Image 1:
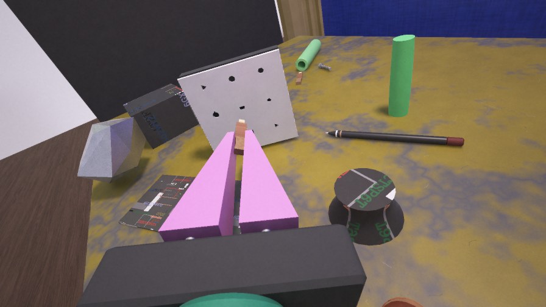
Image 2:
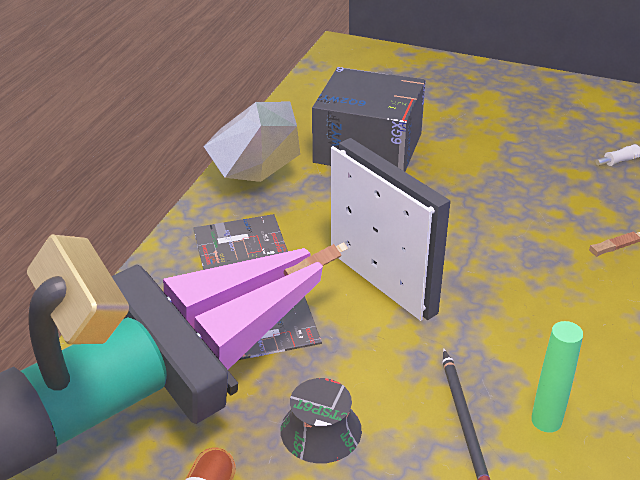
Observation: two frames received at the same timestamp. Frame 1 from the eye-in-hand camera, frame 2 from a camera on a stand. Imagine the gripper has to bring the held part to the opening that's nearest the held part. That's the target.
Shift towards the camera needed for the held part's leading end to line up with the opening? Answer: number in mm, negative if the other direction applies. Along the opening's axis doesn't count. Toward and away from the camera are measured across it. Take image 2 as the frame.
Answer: 0.1
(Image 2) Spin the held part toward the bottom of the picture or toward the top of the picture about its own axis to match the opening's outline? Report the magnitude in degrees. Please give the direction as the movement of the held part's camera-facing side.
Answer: Unclear from this view: probably between 54 degrees up and 5 degrees up. A closer look or another angle would help.
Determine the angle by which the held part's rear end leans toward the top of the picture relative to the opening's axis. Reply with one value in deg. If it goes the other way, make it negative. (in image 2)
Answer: 0
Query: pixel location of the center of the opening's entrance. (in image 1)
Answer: (242, 107)
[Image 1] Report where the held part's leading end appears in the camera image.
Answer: (241, 120)
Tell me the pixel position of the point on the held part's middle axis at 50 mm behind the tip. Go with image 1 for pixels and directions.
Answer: (239, 151)
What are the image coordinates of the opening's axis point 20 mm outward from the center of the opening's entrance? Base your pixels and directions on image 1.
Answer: (241, 116)
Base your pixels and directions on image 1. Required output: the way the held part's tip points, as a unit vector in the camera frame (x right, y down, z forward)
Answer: [-0.07, -0.58, 0.81]
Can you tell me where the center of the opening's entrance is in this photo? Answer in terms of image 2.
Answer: (375, 229)
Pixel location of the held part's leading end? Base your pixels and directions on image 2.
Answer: (345, 246)
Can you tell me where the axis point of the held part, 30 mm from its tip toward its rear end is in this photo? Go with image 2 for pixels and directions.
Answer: (312, 263)
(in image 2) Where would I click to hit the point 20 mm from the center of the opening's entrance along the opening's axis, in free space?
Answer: (354, 240)
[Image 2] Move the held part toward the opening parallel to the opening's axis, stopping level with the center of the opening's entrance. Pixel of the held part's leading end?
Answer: (375, 229)
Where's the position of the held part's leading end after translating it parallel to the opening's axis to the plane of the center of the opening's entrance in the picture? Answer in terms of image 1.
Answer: (242, 107)
